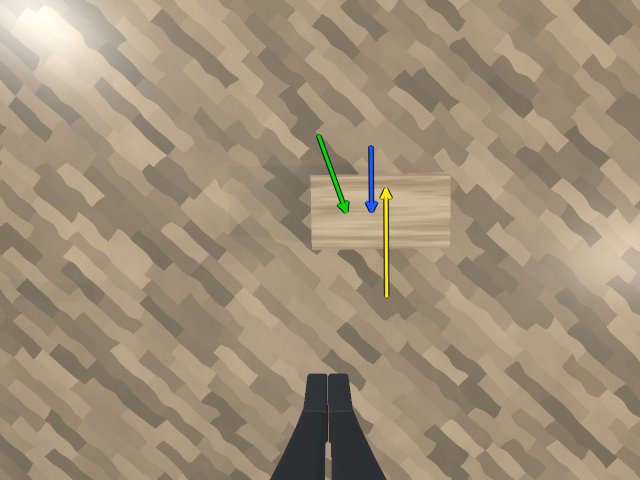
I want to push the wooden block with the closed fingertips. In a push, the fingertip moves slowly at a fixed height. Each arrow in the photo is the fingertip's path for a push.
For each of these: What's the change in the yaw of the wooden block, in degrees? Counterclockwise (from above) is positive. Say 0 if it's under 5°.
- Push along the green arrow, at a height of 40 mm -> 24
